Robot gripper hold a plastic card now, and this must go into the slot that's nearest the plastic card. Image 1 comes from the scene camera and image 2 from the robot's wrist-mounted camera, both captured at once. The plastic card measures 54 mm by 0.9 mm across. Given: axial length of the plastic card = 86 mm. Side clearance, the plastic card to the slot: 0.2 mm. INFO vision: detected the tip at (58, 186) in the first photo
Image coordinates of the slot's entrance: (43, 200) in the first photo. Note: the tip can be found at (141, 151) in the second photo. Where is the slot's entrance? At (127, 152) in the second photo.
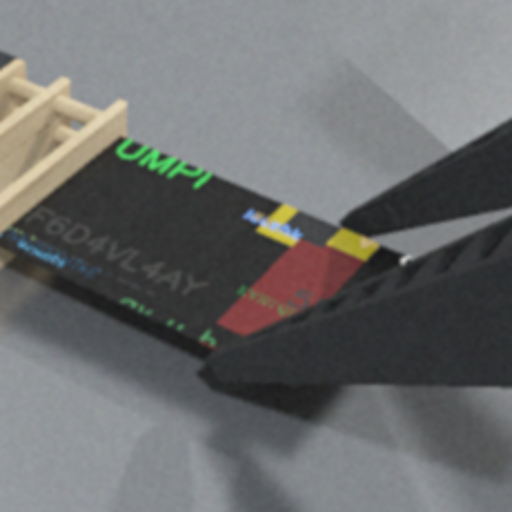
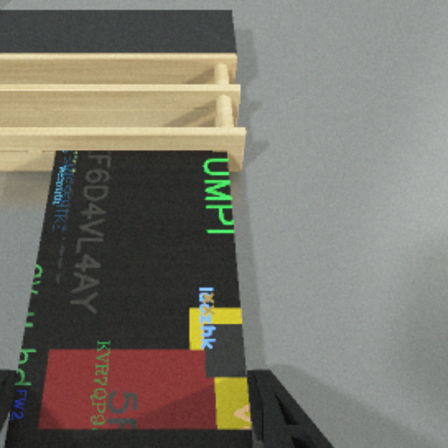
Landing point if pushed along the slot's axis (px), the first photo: (54, 184)
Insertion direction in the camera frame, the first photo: [-0.82, -0.42, 0.40]
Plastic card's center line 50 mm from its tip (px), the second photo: (134, 307)
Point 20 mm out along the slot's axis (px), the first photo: (107, 228)
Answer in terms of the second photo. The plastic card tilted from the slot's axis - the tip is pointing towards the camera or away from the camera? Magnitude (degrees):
0°
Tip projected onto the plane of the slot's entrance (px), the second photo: (141, 148)
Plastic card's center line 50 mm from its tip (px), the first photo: (225, 261)
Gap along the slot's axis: 1.4 mm
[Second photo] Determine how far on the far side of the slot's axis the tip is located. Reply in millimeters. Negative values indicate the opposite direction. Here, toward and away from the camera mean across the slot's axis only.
-2.2
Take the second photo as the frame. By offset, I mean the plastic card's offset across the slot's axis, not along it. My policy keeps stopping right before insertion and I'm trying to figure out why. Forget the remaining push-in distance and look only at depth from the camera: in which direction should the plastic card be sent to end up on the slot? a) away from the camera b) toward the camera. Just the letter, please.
a
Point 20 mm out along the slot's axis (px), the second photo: (123, 205)
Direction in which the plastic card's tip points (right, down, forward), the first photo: [-0.82, -0.42, 0.39]
